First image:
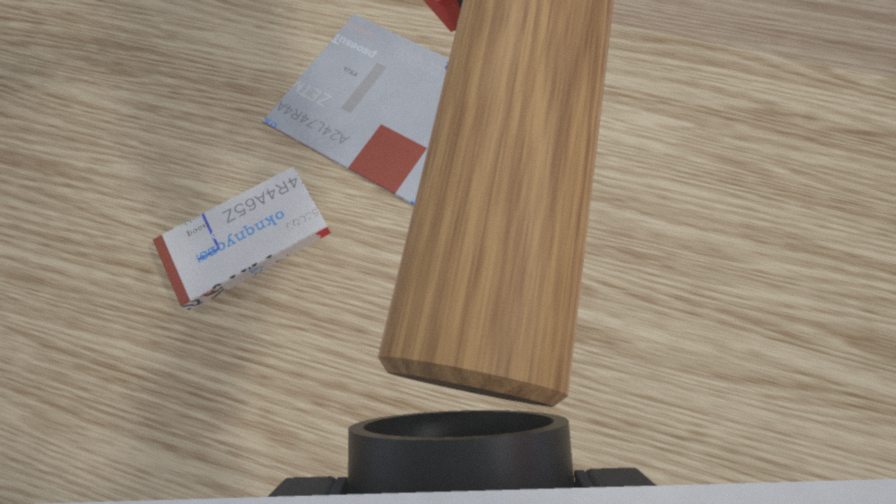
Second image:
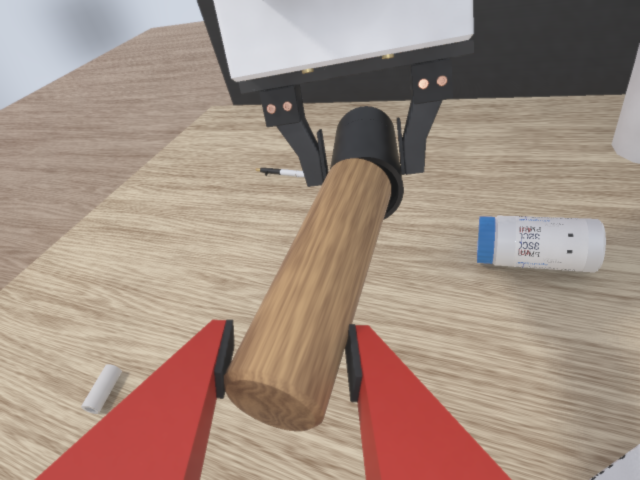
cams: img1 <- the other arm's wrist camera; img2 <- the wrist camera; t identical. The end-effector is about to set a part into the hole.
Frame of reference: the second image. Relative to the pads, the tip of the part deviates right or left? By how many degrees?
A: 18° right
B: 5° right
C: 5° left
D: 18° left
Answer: A
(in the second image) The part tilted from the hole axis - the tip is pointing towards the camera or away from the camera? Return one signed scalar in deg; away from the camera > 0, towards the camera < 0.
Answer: -7
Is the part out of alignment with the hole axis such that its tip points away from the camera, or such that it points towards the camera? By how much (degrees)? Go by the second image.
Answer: 7° towards
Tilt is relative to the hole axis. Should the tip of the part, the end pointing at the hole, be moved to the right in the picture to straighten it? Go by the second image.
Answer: No
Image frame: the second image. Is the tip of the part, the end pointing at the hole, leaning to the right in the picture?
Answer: Yes
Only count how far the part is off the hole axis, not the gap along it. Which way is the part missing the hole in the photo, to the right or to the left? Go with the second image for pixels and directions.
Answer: It's missing it to the left.
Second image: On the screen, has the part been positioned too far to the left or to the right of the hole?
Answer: It has been positioned too far to the left.
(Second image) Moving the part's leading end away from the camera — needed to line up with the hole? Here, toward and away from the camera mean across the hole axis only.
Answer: Yes
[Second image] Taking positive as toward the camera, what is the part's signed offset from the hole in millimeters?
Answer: +7 mm
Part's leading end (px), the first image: [468, 389]
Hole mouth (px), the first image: [458, 421]
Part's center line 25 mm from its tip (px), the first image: [494, 247]
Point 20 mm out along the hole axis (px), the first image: [453, 308]
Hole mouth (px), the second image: [364, 192]
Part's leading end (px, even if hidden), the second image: [358, 185]
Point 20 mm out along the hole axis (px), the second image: [364, 213]
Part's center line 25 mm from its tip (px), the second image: [345, 217]
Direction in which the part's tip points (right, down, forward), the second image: [0.30, -0.65, 0.69]
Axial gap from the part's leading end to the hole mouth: 6 mm
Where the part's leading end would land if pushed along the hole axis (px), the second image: [359, 179]
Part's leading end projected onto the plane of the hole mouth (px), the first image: [470, 427]
